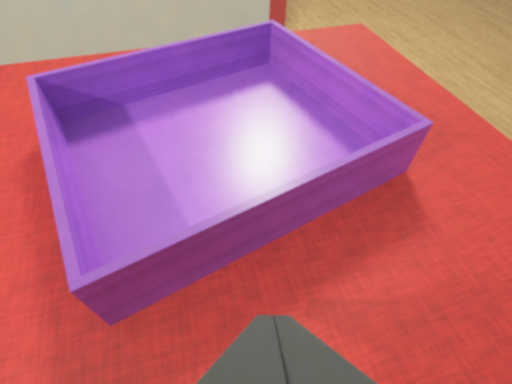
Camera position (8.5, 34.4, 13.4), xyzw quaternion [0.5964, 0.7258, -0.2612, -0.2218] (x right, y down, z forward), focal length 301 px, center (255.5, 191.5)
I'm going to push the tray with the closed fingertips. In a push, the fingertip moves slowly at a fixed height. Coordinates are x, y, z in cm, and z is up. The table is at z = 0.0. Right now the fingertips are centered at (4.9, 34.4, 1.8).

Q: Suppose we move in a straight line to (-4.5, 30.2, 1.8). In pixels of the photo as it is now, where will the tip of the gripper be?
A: (226, 141)

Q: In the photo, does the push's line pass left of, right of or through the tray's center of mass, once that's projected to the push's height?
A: Through it

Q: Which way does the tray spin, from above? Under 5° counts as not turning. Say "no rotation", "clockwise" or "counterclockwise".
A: no rotation

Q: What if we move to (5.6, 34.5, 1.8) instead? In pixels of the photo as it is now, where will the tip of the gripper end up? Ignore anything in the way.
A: (272, 341)

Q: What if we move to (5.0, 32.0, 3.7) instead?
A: (203, 288)
